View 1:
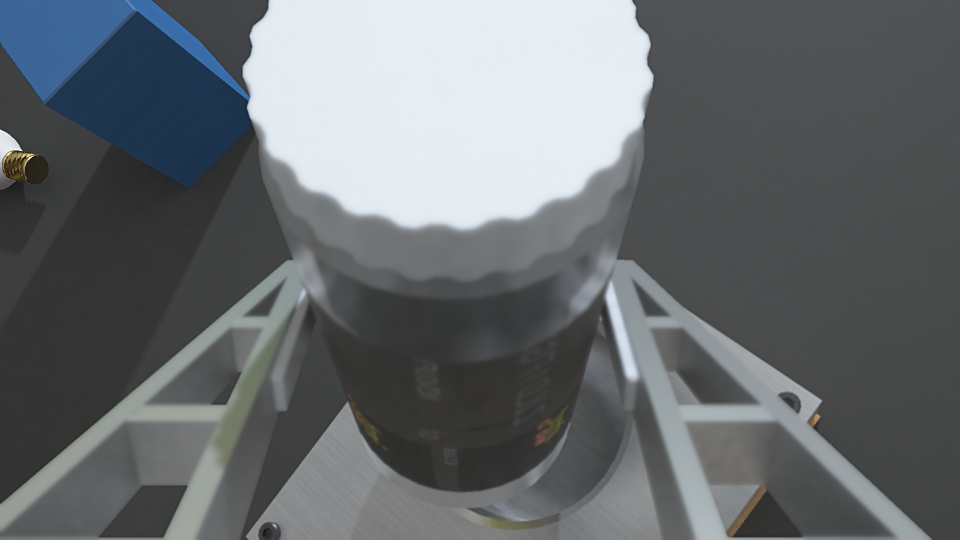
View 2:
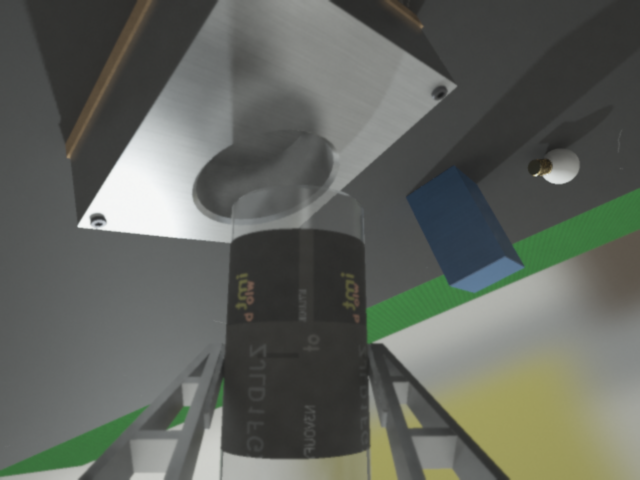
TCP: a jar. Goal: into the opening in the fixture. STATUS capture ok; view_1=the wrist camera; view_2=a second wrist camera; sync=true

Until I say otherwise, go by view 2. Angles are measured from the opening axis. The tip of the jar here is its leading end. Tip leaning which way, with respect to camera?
Toward the camera.
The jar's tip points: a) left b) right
b
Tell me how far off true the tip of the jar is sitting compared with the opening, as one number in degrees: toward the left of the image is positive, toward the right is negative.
-19°
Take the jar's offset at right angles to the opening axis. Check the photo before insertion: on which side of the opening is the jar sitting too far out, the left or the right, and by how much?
The right, 8.0 mm
